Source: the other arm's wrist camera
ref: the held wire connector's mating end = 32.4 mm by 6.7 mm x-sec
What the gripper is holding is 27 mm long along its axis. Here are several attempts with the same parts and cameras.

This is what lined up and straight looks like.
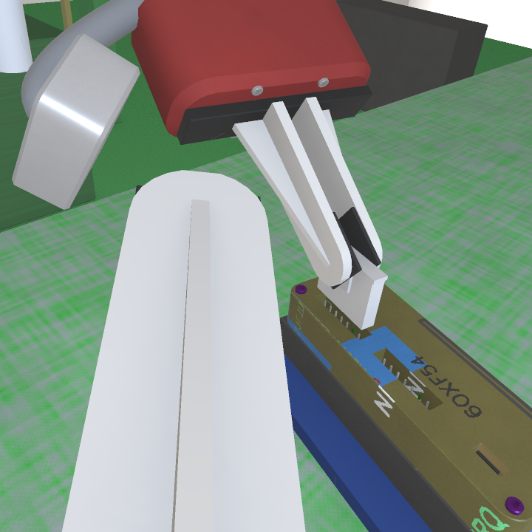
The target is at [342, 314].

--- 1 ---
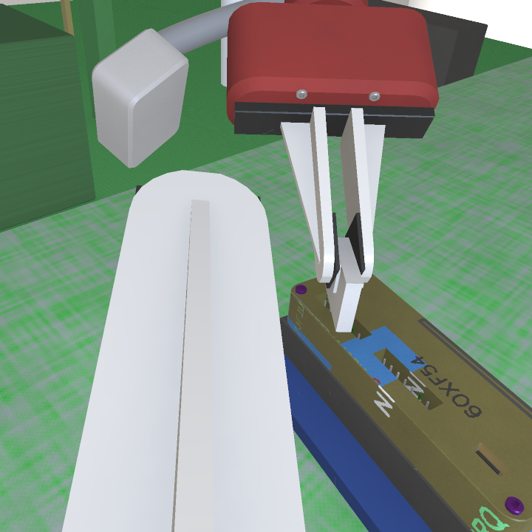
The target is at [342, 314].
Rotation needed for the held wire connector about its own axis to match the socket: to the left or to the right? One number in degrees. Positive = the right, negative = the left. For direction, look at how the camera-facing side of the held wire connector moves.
28

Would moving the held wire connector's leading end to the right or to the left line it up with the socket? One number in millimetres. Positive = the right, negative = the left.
3

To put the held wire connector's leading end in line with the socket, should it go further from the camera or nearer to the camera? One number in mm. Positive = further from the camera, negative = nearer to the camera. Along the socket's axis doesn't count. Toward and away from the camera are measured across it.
-3

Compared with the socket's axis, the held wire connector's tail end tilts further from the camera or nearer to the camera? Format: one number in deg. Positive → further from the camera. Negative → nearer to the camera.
0

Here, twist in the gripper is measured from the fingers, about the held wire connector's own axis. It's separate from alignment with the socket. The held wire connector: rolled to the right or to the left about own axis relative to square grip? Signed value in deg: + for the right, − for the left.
0

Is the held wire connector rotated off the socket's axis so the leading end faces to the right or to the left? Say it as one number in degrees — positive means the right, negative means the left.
-1

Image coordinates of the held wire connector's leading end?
[337, 308]

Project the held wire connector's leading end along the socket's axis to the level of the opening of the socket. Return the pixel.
[336, 309]

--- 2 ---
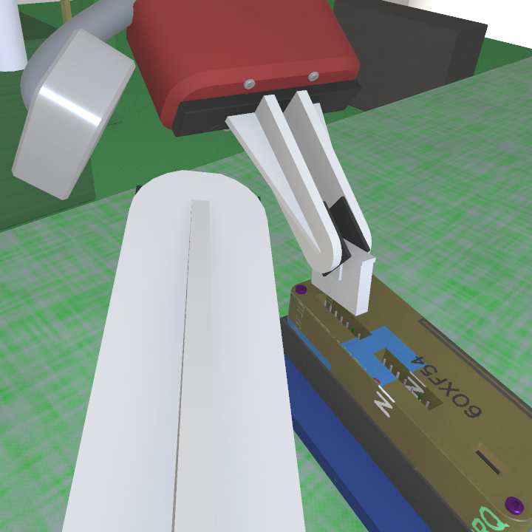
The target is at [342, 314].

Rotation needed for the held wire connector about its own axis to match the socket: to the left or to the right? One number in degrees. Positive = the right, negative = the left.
-1

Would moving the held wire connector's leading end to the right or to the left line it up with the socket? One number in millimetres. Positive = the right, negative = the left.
3

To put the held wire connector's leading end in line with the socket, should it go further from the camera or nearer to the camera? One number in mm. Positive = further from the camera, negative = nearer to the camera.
-6

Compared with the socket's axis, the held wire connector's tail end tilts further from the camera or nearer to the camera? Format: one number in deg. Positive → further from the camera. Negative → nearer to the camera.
6

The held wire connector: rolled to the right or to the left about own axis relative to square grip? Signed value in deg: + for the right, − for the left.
0

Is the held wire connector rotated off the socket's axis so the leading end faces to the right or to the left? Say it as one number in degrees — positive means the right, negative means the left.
5

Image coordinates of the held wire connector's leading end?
[338, 297]

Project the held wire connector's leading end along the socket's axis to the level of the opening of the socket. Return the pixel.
[336, 304]

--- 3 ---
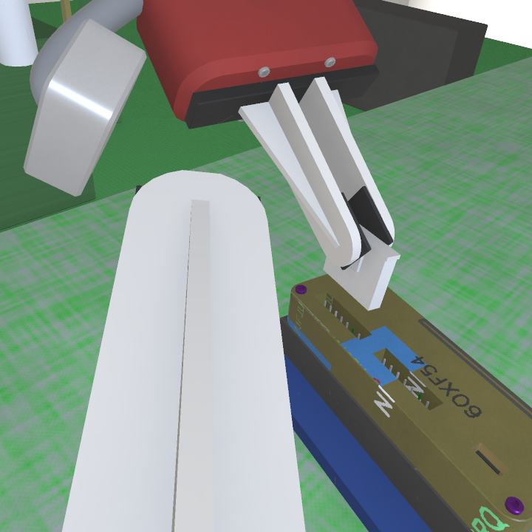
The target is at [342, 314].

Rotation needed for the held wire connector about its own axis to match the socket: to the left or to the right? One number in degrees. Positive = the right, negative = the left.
0

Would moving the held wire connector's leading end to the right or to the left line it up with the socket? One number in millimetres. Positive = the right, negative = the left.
-1

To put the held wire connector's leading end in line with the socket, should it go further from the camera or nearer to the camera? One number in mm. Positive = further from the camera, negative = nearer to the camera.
-4

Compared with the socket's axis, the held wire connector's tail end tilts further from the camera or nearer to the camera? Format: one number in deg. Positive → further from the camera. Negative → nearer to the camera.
5

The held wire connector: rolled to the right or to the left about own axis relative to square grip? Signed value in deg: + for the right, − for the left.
0

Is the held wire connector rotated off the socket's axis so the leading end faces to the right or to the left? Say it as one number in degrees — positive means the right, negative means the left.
-5

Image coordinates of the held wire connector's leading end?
[350, 288]

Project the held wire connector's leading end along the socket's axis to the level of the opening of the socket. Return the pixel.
[345, 309]

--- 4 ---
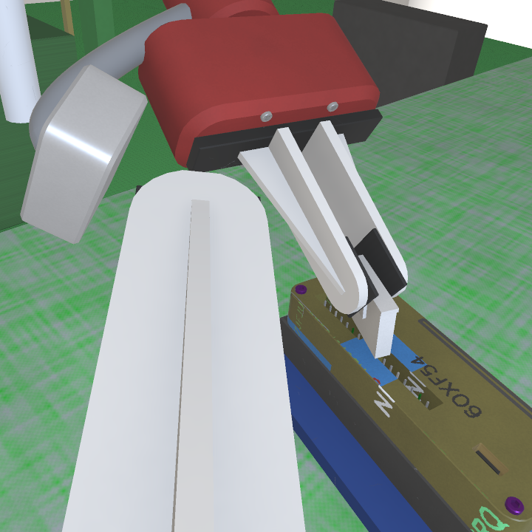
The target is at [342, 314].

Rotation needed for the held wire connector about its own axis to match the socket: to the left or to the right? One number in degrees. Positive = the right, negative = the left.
16

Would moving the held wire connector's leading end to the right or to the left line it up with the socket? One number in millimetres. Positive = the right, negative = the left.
-12

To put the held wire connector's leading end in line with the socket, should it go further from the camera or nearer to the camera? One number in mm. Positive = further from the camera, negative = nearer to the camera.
10

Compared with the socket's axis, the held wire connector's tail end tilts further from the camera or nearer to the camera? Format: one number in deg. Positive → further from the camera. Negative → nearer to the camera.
-5

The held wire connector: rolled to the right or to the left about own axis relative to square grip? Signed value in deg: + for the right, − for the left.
-16

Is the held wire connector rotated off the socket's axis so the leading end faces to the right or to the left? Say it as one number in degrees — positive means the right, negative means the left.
5

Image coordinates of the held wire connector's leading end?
[366, 329]

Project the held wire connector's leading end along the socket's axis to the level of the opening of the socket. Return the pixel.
[364, 335]

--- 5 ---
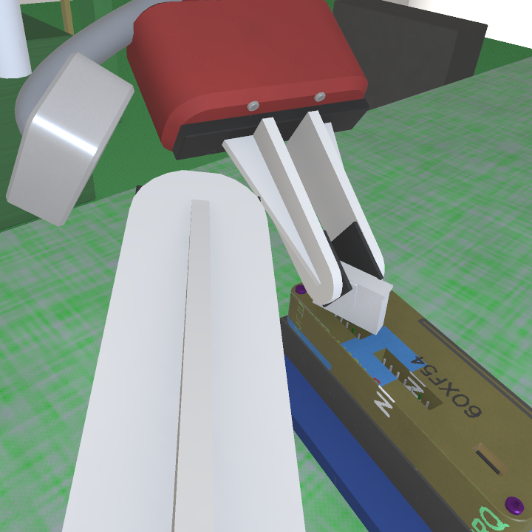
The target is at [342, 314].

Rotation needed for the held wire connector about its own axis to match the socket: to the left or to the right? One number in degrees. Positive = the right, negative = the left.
-23

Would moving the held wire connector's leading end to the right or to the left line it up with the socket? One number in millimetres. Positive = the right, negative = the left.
-2

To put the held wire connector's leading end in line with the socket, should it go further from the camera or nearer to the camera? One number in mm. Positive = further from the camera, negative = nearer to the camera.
0

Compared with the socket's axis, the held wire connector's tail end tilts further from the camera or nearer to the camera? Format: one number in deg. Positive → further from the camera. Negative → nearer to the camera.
-13

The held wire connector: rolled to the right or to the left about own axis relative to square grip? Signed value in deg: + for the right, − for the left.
24

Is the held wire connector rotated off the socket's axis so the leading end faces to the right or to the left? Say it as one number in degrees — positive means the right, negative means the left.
3

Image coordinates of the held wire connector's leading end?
[347, 313]

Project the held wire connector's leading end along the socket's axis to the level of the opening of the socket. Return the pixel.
[346, 315]

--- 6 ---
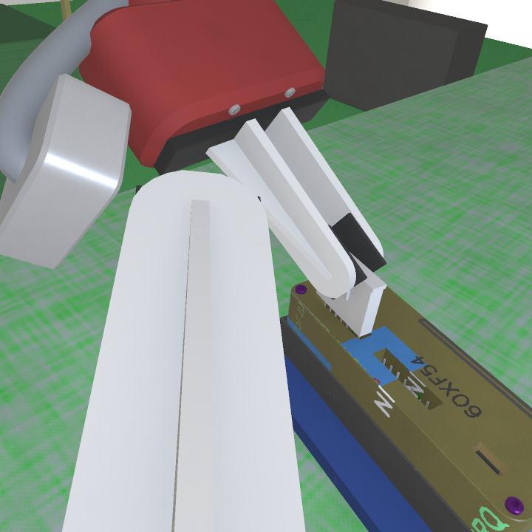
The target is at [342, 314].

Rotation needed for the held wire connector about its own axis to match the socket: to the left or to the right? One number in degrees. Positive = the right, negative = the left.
0

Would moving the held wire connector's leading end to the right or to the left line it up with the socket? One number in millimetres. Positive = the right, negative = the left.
0

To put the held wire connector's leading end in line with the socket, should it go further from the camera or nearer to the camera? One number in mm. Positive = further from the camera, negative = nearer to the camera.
0

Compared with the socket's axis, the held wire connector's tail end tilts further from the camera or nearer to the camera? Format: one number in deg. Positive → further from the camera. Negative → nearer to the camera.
-1

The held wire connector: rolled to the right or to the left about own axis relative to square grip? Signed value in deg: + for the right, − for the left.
-17

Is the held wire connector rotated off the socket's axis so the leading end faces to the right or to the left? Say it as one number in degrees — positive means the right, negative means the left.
-1

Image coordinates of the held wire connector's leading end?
[342, 312]

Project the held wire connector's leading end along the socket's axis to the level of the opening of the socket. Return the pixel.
[342, 314]

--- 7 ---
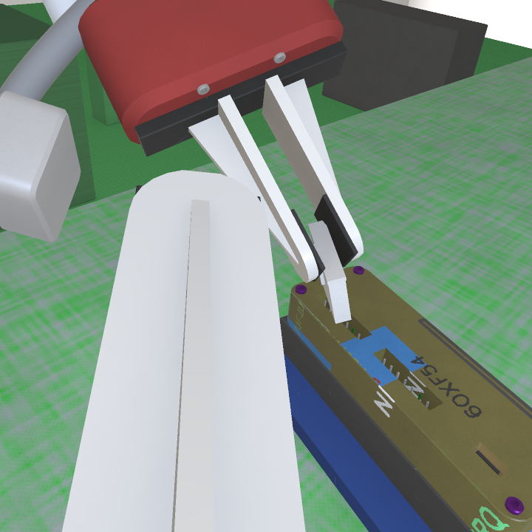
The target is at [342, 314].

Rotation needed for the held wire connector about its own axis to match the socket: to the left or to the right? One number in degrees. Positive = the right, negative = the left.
22

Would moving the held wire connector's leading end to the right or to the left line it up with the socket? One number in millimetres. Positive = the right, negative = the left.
5

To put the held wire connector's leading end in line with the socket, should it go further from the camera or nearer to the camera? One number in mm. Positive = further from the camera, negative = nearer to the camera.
4

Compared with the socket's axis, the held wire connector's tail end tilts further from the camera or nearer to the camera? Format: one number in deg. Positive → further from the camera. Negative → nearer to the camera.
-14

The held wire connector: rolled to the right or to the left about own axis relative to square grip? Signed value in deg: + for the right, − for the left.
-15

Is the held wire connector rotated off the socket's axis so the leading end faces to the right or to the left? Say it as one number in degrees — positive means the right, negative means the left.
13

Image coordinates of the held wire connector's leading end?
[333, 293]

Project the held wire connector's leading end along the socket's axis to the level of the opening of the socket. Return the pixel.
[329, 318]
